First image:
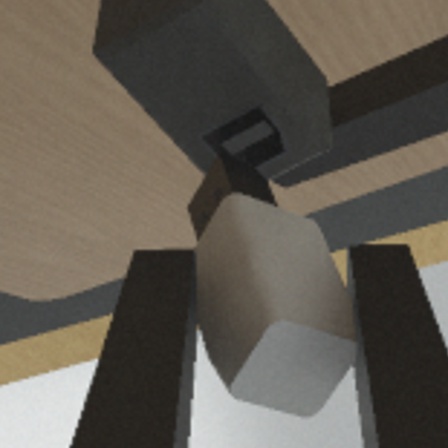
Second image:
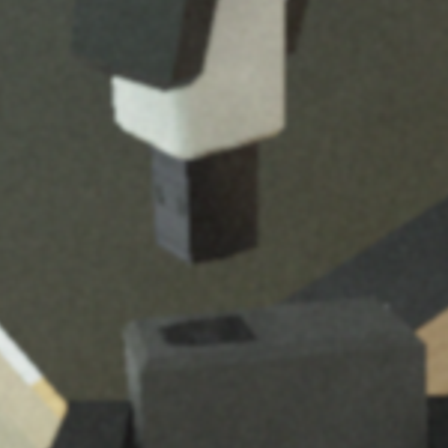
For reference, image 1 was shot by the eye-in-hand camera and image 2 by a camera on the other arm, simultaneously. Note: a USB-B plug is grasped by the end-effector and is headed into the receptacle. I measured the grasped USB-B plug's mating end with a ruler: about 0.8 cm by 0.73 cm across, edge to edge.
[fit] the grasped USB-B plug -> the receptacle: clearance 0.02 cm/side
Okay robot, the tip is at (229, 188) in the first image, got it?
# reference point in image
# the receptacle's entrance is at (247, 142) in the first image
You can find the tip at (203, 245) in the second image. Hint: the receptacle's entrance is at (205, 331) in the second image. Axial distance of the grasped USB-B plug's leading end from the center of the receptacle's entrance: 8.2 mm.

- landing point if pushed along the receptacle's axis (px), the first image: (230, 145)
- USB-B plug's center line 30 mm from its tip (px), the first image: (287, 349)
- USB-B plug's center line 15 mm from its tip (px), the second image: (199, 96)
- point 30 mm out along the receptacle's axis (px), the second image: (184, 13)
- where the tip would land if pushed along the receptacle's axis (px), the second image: (209, 325)
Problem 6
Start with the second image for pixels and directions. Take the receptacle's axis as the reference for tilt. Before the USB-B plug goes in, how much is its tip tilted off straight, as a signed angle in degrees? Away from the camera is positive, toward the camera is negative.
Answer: +13.9°
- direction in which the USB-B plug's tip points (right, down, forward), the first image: [-0.24, -0.56, 0.79]
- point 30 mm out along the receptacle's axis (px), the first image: (247, 319)
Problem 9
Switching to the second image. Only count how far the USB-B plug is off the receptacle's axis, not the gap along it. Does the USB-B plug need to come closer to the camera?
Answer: Yes.
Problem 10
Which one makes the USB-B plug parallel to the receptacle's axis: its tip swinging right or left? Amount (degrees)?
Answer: right, 1.7°
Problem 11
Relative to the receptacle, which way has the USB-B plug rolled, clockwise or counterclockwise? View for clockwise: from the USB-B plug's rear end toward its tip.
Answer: counterclockwise
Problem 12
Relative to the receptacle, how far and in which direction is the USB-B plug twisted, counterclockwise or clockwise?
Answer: It's twisted 26.2° counterclockwise.
